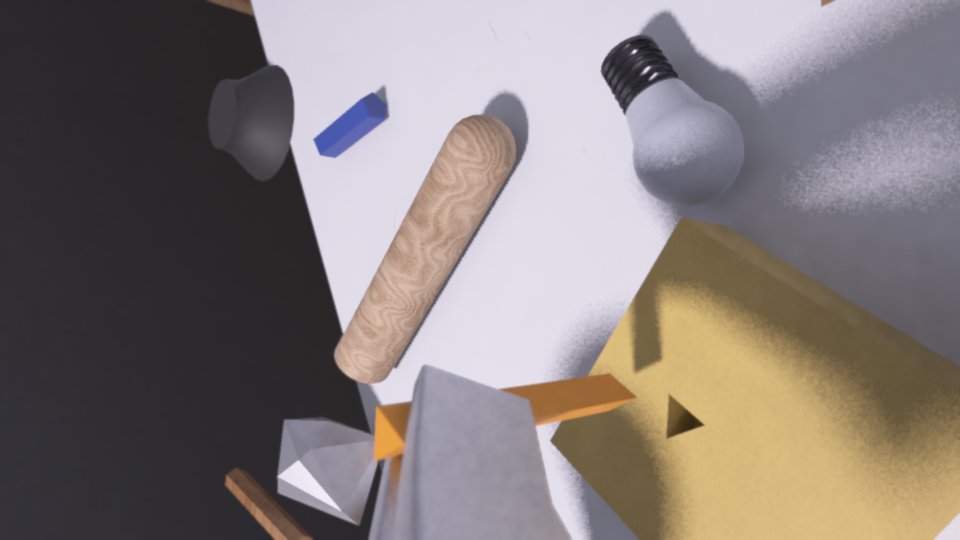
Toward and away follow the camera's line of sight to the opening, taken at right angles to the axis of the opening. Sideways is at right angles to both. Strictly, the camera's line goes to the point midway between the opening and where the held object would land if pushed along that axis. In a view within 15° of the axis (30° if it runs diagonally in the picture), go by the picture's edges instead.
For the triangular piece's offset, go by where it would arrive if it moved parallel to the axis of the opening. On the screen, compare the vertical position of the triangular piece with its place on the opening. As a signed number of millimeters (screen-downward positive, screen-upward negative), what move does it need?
+8.9 mm
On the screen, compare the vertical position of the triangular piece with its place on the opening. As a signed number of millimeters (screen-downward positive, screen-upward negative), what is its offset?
-8.9 mm
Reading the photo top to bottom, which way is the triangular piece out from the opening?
Toward the top
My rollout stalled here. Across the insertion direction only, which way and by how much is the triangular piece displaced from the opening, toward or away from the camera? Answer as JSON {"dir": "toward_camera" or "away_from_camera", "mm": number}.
{"dir": "away_from_camera", "mm": 6.6}
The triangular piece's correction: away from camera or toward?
Toward the camera.
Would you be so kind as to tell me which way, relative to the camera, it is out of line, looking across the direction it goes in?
Away from the camera
